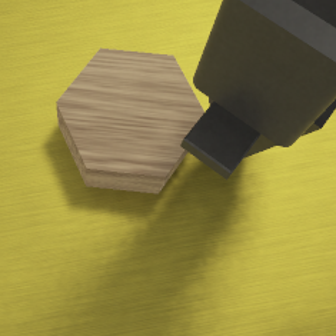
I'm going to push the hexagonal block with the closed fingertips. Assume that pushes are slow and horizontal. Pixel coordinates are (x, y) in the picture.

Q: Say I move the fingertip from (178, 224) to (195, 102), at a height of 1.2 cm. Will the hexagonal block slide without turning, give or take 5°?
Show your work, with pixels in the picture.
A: In the picture, it goes mostly up.
The center of mass is at (129, 121).
The push's line passes right of the center of mass.
Pushing up, right of the center of mass, turns it counterclockwise.
Answer: No
